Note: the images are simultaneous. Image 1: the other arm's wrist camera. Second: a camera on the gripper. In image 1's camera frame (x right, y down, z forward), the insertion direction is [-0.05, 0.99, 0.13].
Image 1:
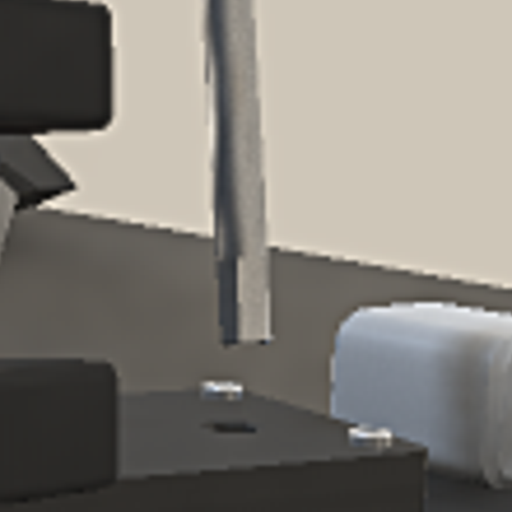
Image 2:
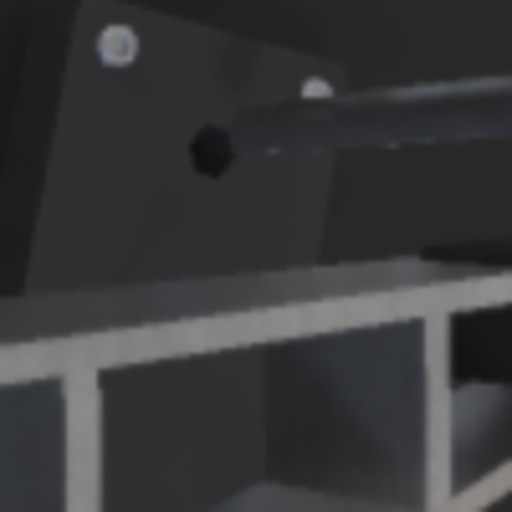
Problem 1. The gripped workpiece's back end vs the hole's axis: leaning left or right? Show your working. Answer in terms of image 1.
Tip at (246, 344)
30 mm back along its center line: (232, 90)
If it were straight, that would be at (260, 88)
The difference has a component of 28.0 px left
At about 8.55 px/mm, that's 28.0 / 8.55 = 3.3 mm
Its back end leans asin(3.3 / 30) = 6° that way, so its tip points right
Final answer: left
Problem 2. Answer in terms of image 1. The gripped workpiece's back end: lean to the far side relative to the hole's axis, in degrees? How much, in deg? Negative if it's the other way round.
10
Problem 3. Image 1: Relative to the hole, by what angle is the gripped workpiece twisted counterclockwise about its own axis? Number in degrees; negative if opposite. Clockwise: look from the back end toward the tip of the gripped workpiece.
13
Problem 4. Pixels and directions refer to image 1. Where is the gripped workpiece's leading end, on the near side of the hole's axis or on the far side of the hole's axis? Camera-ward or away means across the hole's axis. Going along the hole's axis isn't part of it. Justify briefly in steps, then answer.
Image 1: tip at (246, 344), hole at (232, 426)
Image 2: tip at (251, 129), hole at (213, 151)
Let g be the gap along the axis, d the offset away from image 1's camera, and s the offset to the right in image 1
s ≈ 1.0 mm
In image 1 it looks 9.7 mm out along the axis: 0.98 g + 0.19 d = 9.7
In image 2 it looks -2.8 mm across the axis (down is positive): -0.71 d - 0.7 s = -2.8
Solving: g = 9.3 mm, d = 3.0 mm
Final answer: far side
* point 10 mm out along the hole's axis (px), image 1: (237, 342)
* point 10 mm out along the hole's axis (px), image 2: (263, 152)
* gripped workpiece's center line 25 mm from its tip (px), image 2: (349, 120)
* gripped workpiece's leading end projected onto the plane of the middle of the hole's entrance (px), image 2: (205, 129)
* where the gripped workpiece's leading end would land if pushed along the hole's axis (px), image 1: (241, 422)
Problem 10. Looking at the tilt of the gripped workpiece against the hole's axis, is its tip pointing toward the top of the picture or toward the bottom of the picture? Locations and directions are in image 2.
down
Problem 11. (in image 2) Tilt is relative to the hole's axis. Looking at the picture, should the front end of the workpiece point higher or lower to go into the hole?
higher
